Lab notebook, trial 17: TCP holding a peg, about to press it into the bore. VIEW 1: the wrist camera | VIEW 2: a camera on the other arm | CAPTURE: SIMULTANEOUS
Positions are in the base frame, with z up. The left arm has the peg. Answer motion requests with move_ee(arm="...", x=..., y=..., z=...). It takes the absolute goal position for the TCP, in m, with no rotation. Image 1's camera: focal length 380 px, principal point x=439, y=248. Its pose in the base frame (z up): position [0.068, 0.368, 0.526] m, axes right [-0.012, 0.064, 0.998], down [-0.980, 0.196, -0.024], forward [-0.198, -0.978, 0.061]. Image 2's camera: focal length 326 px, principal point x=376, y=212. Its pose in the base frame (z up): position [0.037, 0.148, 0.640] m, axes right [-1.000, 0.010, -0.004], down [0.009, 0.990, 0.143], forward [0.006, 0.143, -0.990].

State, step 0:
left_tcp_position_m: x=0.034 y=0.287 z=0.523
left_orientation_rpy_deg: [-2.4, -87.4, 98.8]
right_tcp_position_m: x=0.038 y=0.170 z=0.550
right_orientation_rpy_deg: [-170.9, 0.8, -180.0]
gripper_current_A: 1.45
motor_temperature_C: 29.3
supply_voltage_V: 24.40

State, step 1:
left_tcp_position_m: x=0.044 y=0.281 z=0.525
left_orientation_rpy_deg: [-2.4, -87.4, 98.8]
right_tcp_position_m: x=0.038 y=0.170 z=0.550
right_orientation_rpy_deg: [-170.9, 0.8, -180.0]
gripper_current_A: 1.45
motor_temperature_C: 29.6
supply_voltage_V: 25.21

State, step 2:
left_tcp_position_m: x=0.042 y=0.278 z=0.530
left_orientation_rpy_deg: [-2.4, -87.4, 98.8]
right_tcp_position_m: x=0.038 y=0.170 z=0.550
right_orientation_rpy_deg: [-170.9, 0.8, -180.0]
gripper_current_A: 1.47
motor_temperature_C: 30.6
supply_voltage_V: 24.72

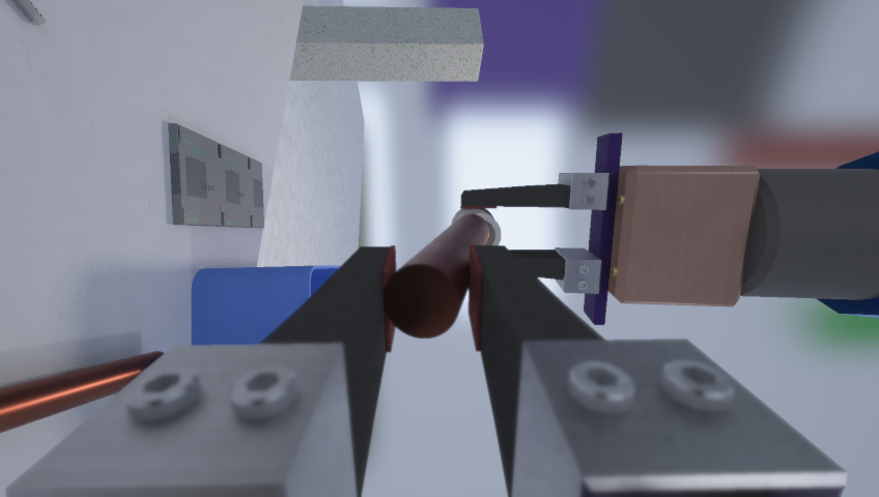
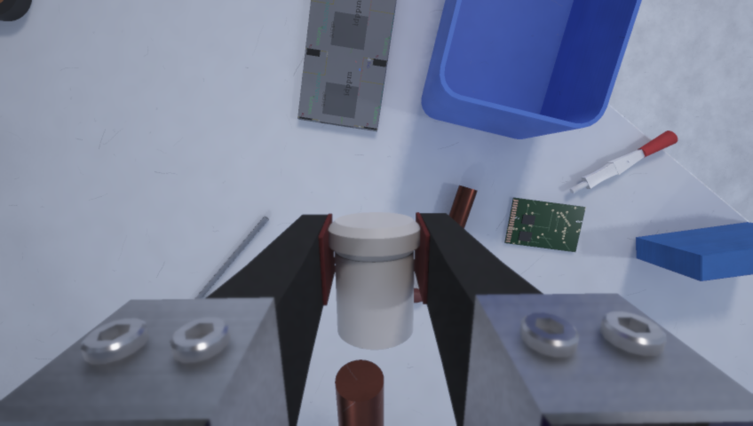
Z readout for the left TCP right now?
0.530
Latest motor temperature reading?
30.6 C
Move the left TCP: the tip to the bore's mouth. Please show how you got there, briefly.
Now at x=0.042 y=0.278 z=0.530
Move by x=-0.005 y=-0.020 z=0.007
x: 0.042 - 0.005 = 0.037
y: 0.278 - 0.020 = 0.258
z: 0.530 + 0.007 = 0.537
=> move_ee(arm="left", x=0.037, y=0.258, z=0.537)
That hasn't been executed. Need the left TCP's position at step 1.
x=0.044 y=0.281 z=0.525
